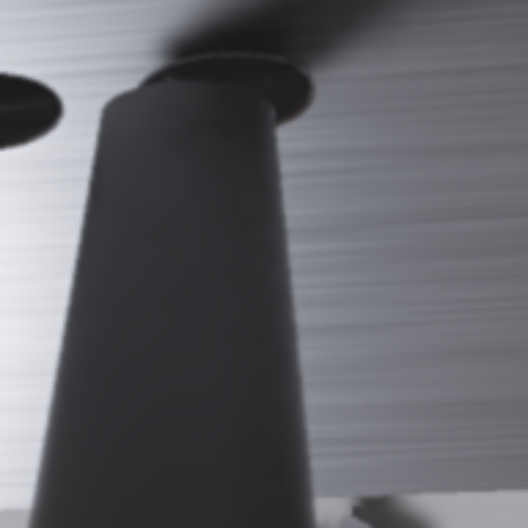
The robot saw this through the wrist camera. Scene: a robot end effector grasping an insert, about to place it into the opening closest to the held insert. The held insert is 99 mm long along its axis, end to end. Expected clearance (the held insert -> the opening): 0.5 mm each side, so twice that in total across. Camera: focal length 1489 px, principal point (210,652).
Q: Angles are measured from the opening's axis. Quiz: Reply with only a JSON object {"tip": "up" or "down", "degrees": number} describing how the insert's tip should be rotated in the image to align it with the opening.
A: {"tip": "down", "degrees": 3.8}
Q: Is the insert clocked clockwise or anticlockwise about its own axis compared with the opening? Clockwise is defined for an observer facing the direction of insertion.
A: clockwise
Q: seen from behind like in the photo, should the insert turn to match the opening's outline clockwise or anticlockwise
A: anticlockwise
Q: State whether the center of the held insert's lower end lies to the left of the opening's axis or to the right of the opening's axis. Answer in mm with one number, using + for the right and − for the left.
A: -3
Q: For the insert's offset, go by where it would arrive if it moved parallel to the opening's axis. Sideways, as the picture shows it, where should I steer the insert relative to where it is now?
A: Further right
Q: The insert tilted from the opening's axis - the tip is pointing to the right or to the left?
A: left
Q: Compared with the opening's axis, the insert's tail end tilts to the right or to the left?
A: right
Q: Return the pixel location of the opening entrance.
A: (223,95)
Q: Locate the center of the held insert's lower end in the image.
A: (187,111)
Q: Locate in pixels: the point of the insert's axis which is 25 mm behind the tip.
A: (184,201)
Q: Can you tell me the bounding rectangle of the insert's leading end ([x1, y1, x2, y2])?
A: [114, 89, 260, 133]
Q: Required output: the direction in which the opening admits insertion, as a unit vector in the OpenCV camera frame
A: [0.09, -0.56, 0.82]
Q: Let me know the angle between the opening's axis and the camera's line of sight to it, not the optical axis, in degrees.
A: 14.4
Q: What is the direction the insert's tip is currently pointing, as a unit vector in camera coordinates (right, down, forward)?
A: [0.00, -0.62, 0.79]
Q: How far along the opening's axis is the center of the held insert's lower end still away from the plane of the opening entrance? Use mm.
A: Can't tell exactly when looking along the axis: probably 5 to 23 mm. A side view would settle it.
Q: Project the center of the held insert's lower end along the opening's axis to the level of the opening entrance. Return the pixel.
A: (194,93)
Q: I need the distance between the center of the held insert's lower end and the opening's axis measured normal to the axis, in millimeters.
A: 3
